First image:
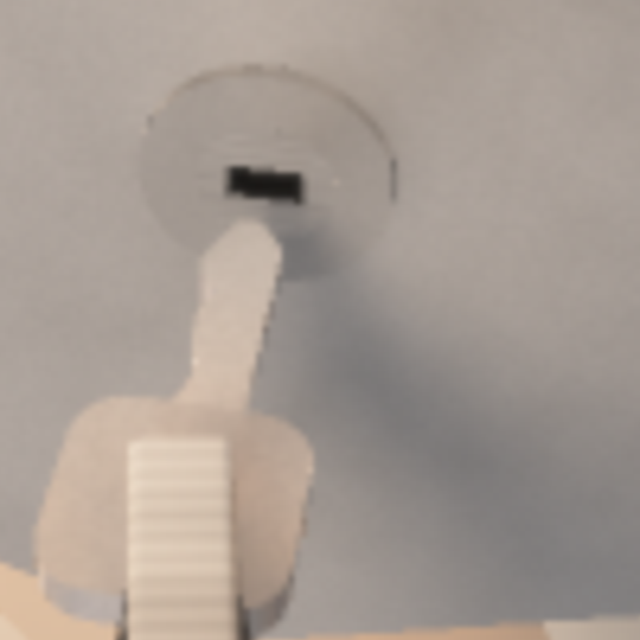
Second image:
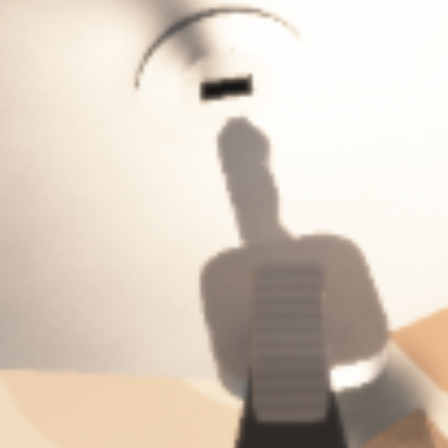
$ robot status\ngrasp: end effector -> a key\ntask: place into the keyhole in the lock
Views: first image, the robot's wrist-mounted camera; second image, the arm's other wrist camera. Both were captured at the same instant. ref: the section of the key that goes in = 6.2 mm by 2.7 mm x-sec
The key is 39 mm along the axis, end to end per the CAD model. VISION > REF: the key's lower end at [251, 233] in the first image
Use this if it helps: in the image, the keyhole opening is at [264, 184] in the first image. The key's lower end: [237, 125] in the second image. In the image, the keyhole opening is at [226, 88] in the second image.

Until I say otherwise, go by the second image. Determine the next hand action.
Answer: It's lined up and straight, so guide it straight in.
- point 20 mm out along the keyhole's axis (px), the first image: [220, 349]
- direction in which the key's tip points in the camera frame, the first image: [0.20, -0.74, 0.64]
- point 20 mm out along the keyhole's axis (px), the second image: [259, 199]
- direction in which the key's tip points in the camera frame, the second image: [-0.23, -0.74, 0.63]
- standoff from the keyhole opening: 7 mm
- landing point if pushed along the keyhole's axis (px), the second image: [226, 90]
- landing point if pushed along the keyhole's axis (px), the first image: [265, 181]

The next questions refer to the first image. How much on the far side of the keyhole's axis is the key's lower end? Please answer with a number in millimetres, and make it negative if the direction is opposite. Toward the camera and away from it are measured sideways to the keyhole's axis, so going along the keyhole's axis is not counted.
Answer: 0
